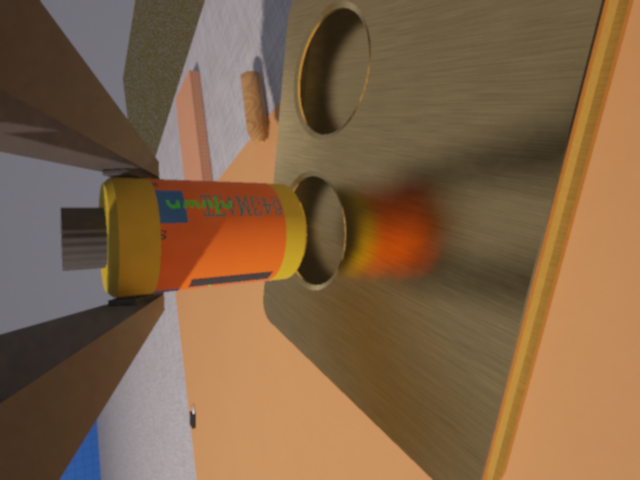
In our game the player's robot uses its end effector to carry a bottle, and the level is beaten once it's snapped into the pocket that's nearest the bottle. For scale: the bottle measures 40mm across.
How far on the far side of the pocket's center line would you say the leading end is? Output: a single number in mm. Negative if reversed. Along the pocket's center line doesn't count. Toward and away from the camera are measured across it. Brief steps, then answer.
Leading end at [283, 231], pocket at [309, 230]
Gap along the axis ≈ 11.8 mm
Pushed straight in, it lands at [307, 230]
Its miss has a component of 1.8 px further from the camera
Scale that way ≈ 1.24 px/mm
Offset = 1.8 / 1.24 = 1.5 mm
=> 1.5
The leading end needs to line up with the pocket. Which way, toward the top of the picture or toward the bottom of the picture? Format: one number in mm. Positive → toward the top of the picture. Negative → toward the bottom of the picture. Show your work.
Leading end at [283, 231], pocket at [309, 230]
Gap along the axis ≈ 11.8 mm
Pushed straight in, it lands at [307, 230]
Its miss has a component of 0.7 px toward the top of the picture
Scale that way ≈ 2.28 px/mm
Offset = 0.7 / 2.28 = 0.3 mm
=> -0.3
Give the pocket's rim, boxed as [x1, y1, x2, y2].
[282, 175, 342, 285]
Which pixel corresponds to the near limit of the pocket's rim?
[342, 229]
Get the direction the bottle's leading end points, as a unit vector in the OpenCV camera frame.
[0.84, -0.03, 0.54]
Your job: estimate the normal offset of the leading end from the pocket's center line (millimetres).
1.5 mm
